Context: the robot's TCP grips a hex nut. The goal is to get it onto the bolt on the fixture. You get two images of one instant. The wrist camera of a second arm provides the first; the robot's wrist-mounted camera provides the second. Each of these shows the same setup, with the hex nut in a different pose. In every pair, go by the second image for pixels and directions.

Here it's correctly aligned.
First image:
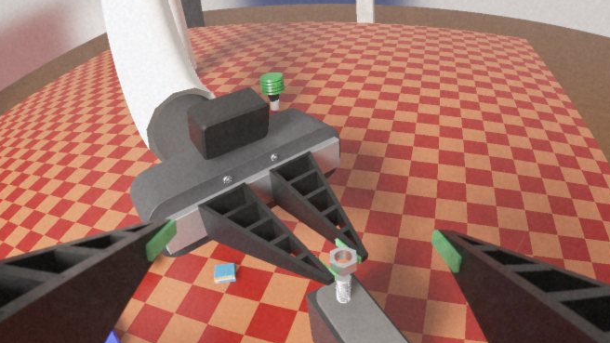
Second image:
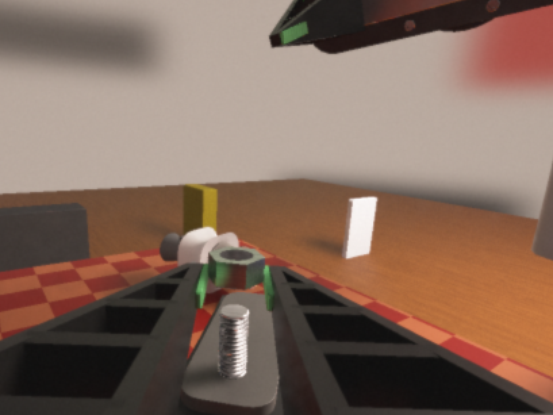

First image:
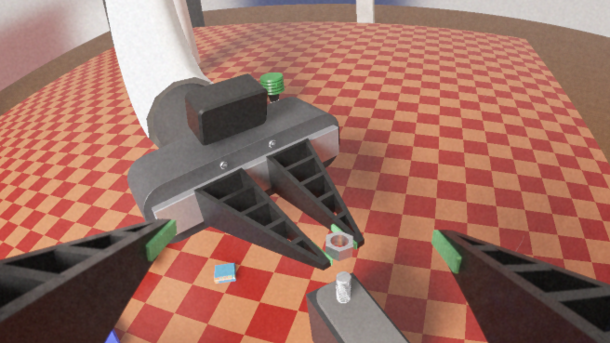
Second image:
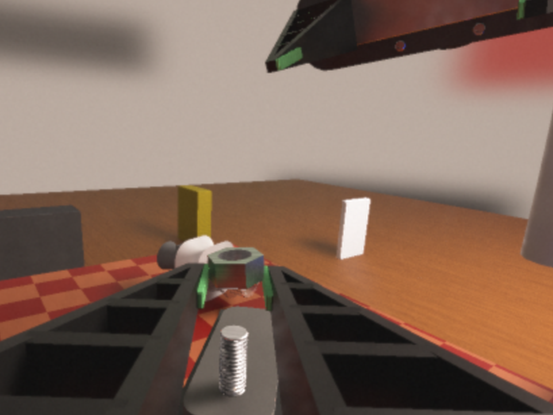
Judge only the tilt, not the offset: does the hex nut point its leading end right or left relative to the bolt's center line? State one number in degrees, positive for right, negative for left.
6

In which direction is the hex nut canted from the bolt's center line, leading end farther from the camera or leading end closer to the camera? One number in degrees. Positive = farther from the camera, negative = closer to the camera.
0

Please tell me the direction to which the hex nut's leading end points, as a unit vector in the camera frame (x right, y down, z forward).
[0.06, 0.96, 0.26]

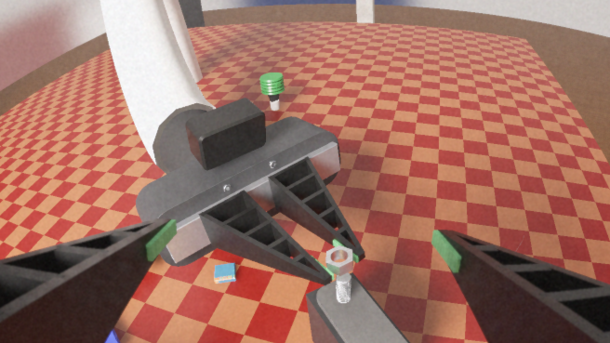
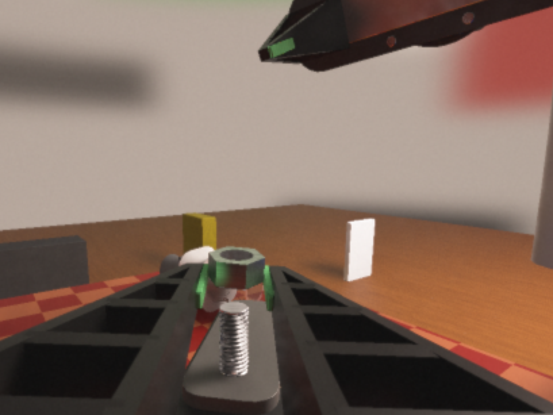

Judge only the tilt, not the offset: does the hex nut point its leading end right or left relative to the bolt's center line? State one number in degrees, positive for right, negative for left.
-2

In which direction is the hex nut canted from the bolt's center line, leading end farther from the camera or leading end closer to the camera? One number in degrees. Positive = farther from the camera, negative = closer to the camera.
4

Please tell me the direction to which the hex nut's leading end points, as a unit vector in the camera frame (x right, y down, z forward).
[-0.04, 0.96, 0.26]

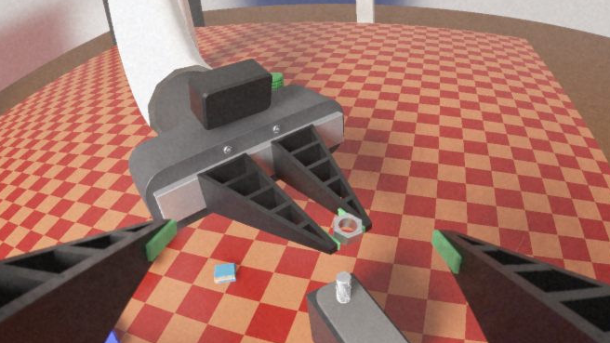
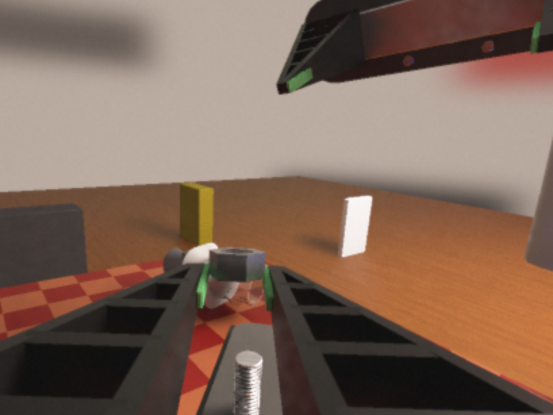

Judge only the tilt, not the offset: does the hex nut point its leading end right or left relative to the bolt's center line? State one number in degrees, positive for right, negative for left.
1

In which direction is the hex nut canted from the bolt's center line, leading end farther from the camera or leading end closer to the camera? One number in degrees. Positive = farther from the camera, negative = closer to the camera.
-11

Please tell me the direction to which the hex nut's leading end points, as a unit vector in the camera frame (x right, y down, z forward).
[-0.03, 1.00, 0.08]

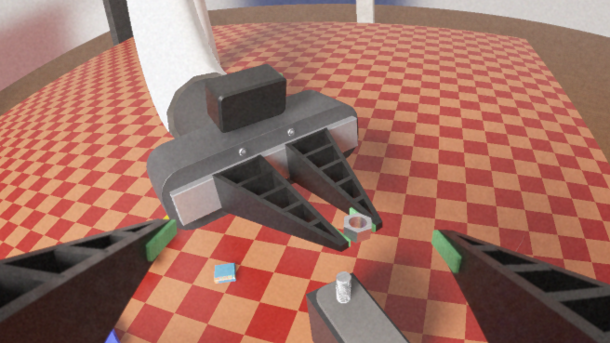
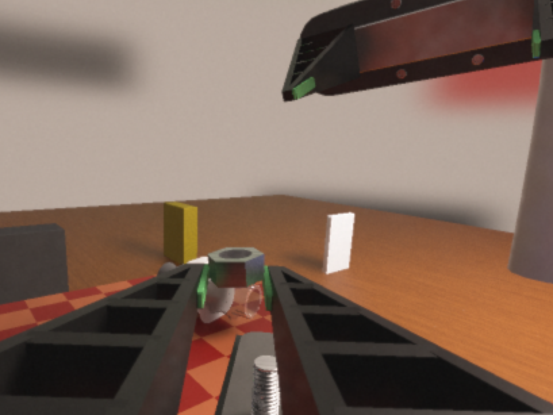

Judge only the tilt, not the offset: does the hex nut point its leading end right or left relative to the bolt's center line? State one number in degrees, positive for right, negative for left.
5

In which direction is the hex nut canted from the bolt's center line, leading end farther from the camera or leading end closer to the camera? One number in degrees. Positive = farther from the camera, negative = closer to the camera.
0

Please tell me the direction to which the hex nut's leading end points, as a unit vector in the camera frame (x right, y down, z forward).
[0.05, 0.97, 0.22]
